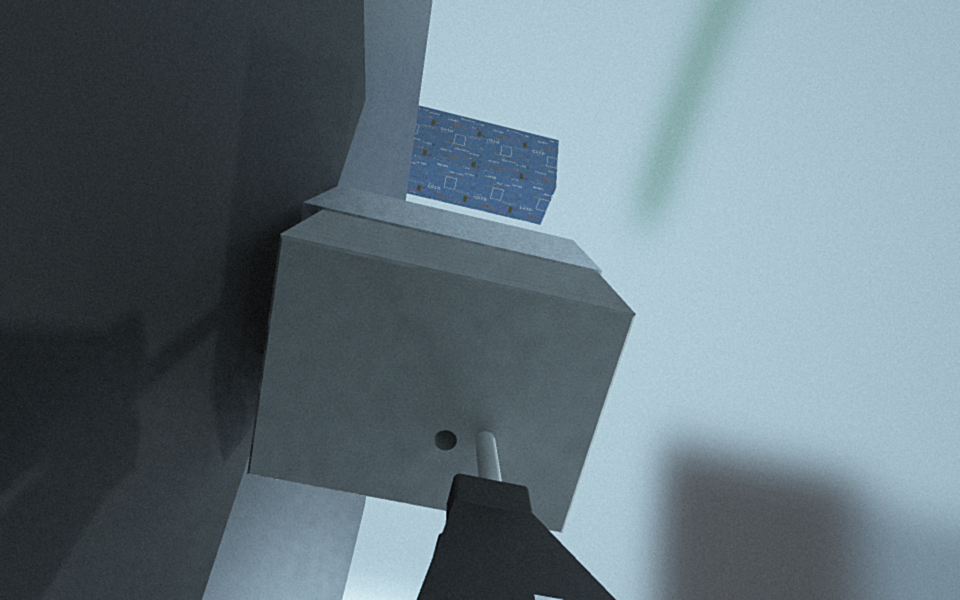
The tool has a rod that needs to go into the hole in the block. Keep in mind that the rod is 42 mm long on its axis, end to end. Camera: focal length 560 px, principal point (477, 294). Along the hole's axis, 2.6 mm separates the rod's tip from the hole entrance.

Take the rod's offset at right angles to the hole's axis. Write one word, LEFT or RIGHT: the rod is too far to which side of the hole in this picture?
RIGHT

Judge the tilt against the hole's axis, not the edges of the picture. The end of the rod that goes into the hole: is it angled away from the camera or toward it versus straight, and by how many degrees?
Toward the camera, 4°

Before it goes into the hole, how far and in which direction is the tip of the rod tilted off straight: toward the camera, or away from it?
4° toward the camera

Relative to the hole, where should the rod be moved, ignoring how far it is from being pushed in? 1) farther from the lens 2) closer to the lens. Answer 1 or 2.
1

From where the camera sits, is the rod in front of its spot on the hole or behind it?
in front
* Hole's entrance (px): (445, 440)
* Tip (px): (484, 440)
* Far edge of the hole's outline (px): (445, 450)
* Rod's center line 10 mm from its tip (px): (488, 468)
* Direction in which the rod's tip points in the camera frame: [-0.06, -0.35, 0.94]
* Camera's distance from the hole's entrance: 13.4 cm
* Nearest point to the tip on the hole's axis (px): (445, 446)
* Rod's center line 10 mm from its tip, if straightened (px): (486, 465)
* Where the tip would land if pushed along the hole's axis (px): (484, 434)
